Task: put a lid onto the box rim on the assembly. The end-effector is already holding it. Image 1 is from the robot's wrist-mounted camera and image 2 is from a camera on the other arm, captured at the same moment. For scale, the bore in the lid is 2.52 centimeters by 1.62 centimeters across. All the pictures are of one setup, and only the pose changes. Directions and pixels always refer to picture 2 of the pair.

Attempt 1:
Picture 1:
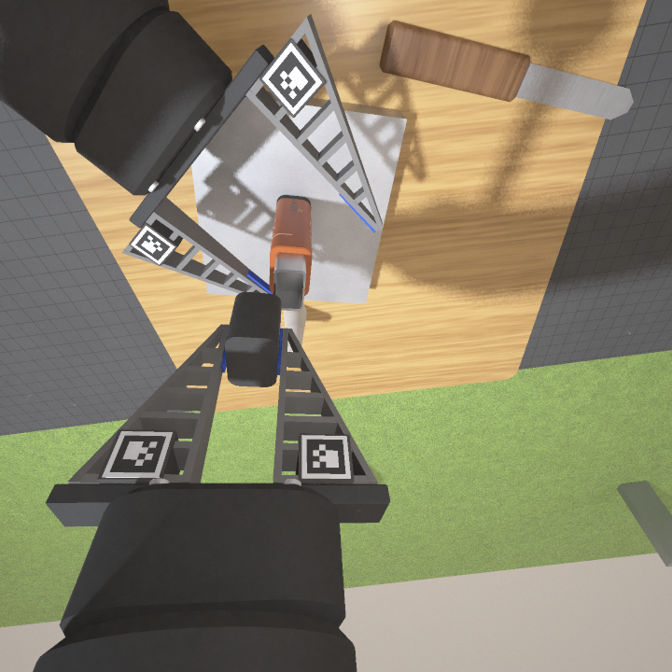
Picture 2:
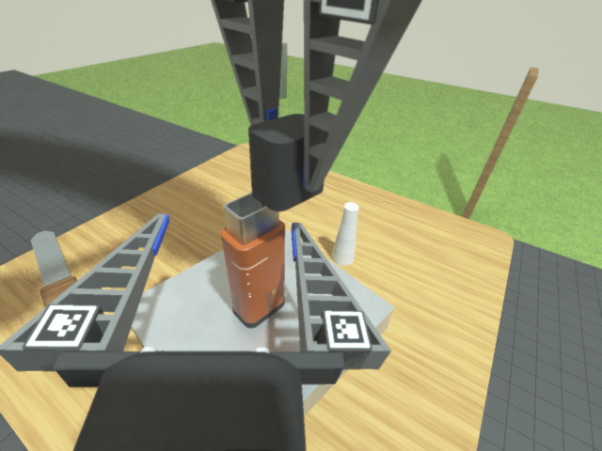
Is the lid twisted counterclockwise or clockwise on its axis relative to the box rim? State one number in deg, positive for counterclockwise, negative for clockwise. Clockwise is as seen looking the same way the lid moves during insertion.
-1

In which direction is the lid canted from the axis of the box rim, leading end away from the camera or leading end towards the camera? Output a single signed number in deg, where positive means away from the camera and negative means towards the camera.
-1

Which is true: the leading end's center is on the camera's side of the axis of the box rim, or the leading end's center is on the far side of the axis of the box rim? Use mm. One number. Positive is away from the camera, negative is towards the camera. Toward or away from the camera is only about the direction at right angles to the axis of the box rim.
-4

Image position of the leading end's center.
(288, 191)

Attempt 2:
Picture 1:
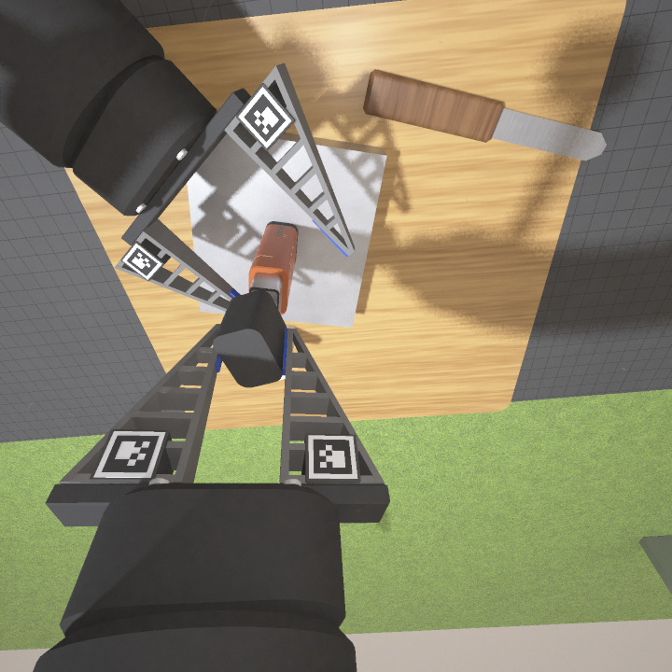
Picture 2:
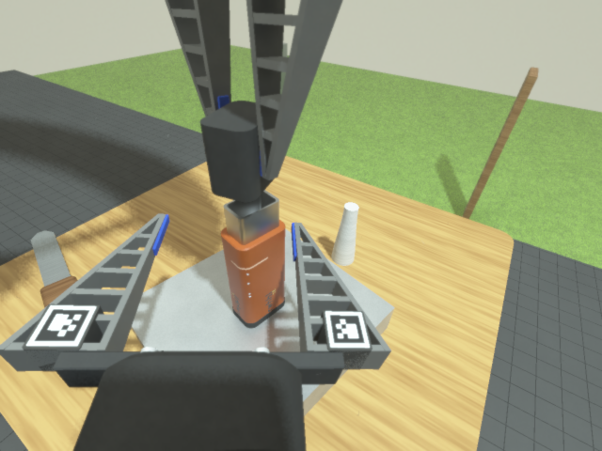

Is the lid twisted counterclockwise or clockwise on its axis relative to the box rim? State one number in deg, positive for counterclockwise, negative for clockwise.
25

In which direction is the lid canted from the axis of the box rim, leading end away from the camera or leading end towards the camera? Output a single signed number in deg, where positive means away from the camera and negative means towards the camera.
0

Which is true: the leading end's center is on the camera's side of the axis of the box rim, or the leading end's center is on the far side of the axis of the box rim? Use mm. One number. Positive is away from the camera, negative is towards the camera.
-1

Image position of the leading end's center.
(246, 181)

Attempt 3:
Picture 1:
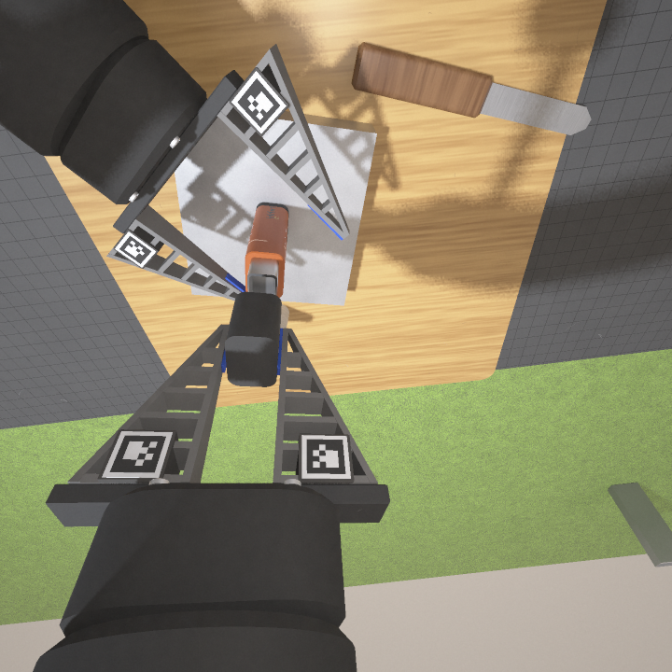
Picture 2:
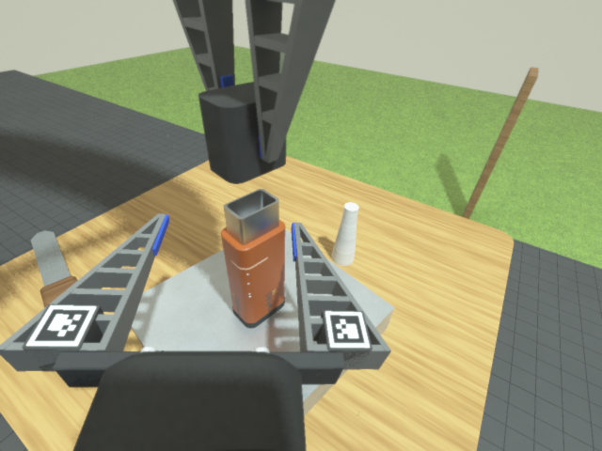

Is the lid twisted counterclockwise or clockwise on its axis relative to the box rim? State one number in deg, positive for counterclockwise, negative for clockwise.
0

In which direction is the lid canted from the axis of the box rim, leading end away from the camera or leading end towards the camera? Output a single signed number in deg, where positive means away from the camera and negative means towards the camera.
0

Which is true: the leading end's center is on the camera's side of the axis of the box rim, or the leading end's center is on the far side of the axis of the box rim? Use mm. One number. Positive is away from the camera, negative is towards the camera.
0

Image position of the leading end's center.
(249, 165)

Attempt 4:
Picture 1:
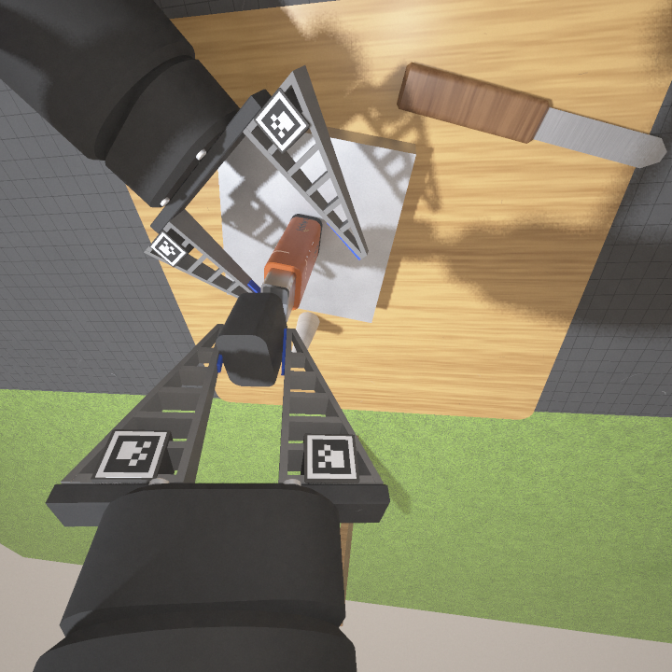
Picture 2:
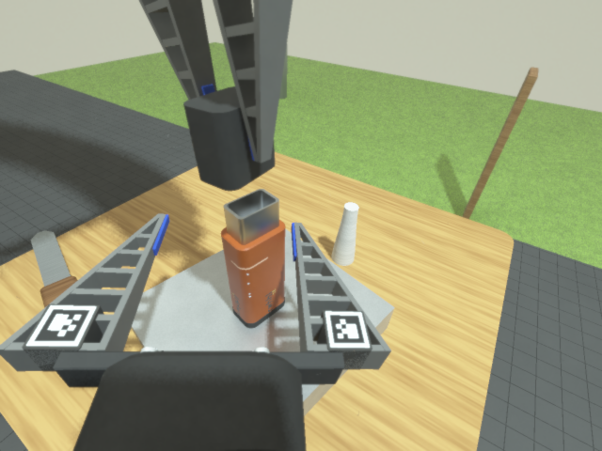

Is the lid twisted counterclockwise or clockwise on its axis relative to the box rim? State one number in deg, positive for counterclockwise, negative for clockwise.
12

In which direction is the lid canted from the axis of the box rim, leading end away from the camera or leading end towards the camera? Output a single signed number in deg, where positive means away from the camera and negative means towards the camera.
-2

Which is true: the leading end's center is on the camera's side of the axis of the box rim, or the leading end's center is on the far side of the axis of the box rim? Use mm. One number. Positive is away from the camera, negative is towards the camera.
-3

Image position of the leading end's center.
(239, 171)

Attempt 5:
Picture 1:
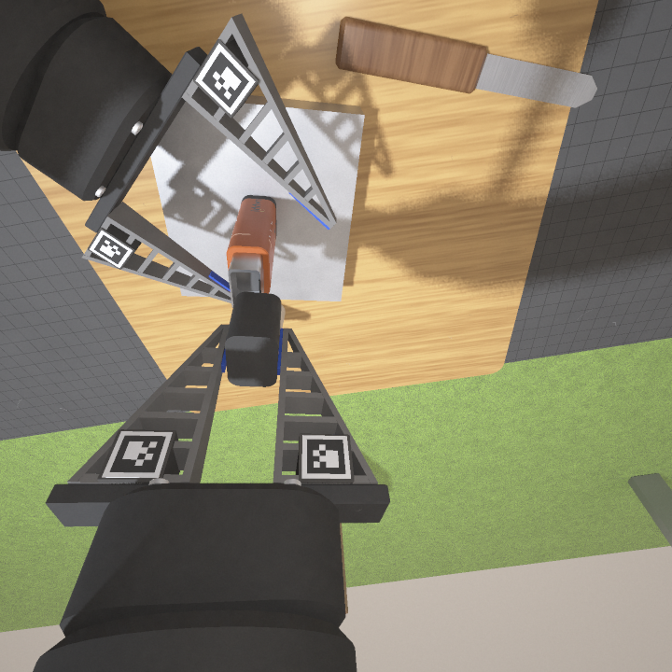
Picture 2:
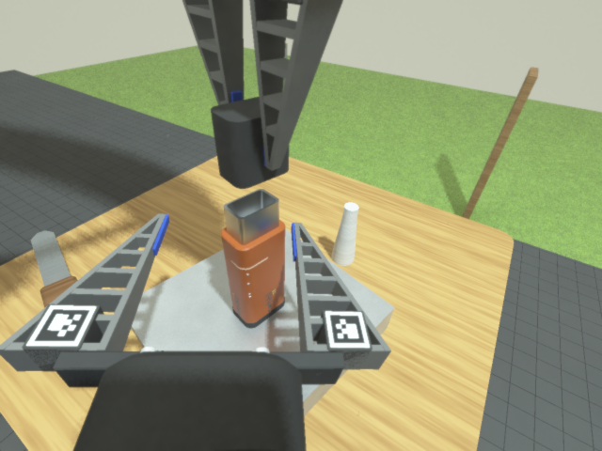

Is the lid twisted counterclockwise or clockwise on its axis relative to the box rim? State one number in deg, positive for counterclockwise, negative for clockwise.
-3

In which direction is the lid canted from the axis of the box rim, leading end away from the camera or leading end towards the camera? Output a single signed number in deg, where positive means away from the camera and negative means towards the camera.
0

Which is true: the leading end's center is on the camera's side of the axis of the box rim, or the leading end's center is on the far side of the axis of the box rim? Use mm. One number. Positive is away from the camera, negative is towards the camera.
10

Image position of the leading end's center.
(254, 171)

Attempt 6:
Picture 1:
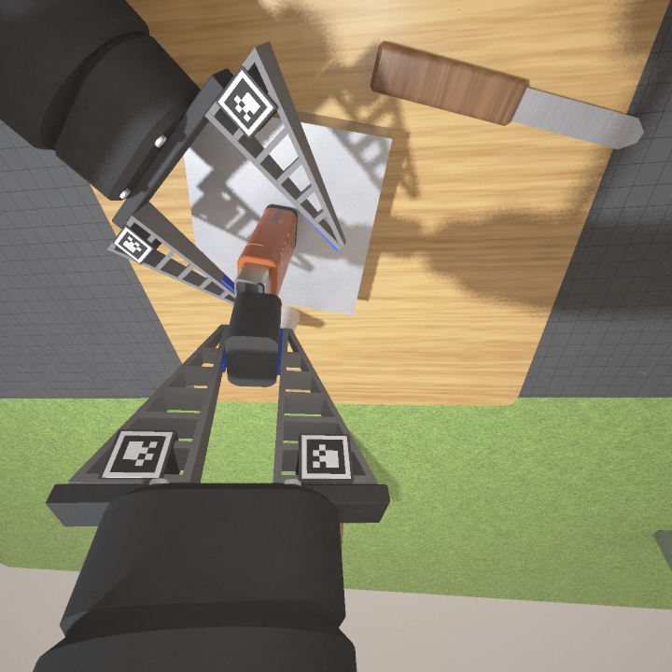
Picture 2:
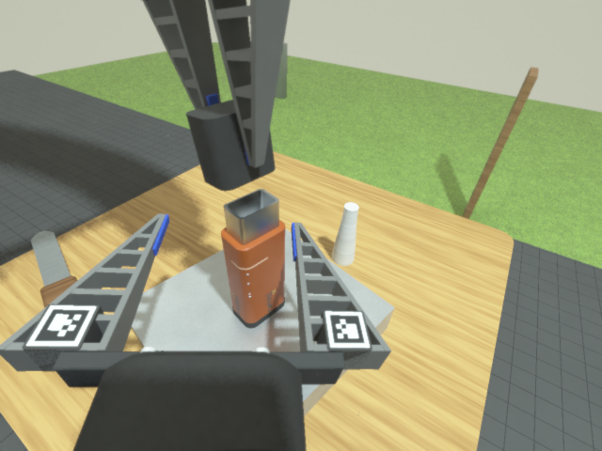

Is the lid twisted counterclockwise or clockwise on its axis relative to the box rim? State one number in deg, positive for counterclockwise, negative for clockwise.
0

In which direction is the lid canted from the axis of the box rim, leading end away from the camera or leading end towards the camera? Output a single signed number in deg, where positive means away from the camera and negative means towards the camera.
-6

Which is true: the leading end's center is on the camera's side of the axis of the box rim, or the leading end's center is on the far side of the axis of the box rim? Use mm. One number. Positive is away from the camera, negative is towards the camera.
6

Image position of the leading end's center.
(240, 174)
